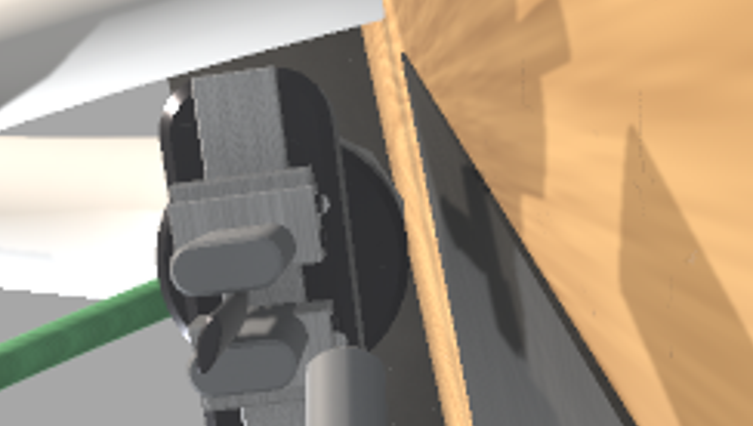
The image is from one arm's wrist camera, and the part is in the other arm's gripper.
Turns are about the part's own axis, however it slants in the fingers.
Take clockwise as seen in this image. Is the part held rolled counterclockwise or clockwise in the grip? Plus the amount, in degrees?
clockwise, 22°
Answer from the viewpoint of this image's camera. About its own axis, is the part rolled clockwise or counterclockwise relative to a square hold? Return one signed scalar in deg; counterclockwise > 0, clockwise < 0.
-22
